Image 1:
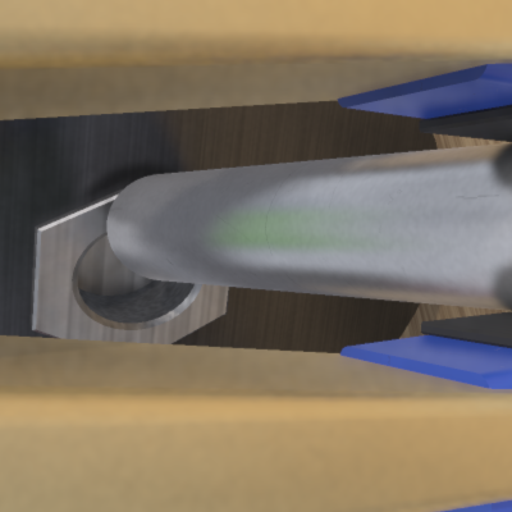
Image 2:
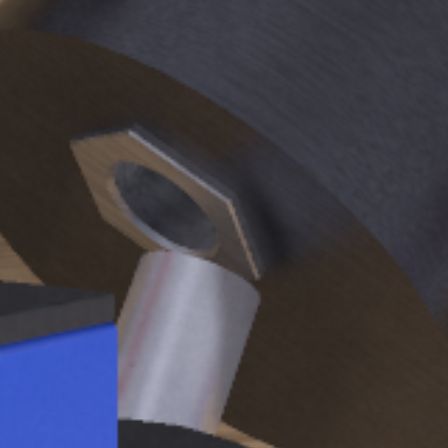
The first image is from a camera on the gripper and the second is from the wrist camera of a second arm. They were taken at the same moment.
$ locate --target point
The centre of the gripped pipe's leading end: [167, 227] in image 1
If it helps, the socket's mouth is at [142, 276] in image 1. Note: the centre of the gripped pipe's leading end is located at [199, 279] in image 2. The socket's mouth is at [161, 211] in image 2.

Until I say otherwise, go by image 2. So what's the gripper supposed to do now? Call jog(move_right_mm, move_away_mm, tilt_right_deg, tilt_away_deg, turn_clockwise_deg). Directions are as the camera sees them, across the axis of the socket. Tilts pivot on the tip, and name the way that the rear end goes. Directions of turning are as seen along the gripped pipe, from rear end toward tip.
jog(-10.4, -0.4, -18, -4, 0)
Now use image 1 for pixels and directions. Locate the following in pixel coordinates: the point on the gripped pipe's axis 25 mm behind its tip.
[246, 227]
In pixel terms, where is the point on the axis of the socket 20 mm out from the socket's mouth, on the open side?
[183, 319]
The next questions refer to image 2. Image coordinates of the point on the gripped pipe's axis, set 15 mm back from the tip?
[166, 375]
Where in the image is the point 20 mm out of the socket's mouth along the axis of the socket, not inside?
[79, 309]
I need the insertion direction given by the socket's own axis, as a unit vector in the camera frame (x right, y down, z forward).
[0.64, -0.67, 0.38]
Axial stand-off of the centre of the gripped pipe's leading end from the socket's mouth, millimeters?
5 mm
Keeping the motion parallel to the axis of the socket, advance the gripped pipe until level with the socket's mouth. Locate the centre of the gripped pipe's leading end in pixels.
[217, 257]
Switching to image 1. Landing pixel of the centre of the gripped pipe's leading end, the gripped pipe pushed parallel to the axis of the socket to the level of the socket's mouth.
[158, 219]
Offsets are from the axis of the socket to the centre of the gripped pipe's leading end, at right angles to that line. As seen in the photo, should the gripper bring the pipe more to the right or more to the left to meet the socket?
It should bring it more to the left.
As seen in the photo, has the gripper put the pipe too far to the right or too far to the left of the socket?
It has put it too far to the right.
